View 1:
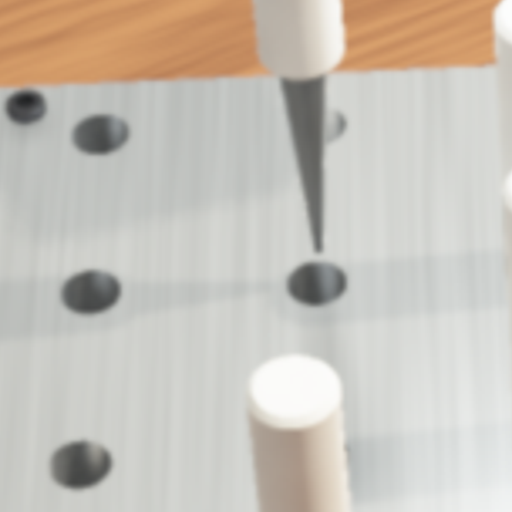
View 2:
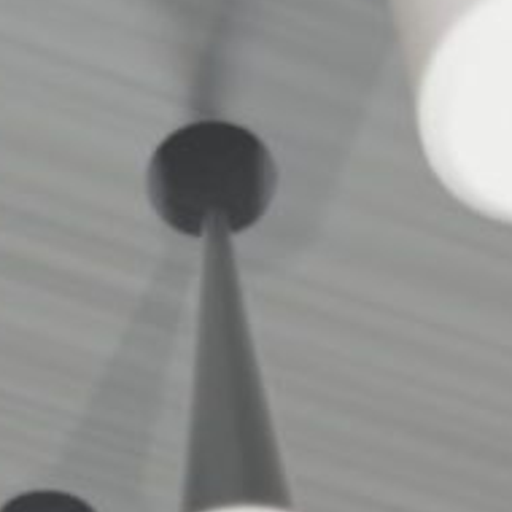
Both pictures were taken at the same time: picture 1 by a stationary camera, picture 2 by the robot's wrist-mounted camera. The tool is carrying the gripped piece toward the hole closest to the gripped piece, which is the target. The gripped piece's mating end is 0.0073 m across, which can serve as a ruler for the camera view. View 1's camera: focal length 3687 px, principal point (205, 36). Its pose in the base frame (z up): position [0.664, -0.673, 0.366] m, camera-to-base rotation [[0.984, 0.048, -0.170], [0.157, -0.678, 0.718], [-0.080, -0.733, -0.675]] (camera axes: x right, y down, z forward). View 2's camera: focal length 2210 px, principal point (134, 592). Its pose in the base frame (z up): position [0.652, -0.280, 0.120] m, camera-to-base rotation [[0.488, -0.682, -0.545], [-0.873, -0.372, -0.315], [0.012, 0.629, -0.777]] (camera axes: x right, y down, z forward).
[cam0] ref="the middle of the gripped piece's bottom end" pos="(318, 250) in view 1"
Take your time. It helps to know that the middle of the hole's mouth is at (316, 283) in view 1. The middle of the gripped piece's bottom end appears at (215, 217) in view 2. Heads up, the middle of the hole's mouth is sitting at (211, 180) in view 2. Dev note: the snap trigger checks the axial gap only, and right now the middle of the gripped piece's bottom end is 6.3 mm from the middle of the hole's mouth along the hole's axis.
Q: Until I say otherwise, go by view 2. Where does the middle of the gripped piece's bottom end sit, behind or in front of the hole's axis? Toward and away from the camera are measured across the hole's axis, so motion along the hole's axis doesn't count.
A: in front
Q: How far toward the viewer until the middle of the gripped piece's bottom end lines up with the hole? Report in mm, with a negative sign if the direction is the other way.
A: -0.7
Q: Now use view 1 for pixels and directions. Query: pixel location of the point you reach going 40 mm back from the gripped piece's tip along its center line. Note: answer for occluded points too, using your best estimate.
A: (299, 41)
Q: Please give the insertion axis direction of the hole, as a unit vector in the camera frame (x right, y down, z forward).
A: [0.08, 0.73, 0.68]
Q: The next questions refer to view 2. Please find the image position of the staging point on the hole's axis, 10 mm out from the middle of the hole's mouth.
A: (217, 257)
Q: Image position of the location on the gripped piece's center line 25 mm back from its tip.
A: (232, 443)
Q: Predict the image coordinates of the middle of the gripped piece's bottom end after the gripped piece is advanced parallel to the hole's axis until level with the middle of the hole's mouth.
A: (211, 170)
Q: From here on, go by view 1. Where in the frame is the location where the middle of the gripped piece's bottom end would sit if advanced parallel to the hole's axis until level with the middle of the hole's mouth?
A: (321, 281)
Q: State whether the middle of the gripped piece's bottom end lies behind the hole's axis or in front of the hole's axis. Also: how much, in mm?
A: behind, 0.2 mm
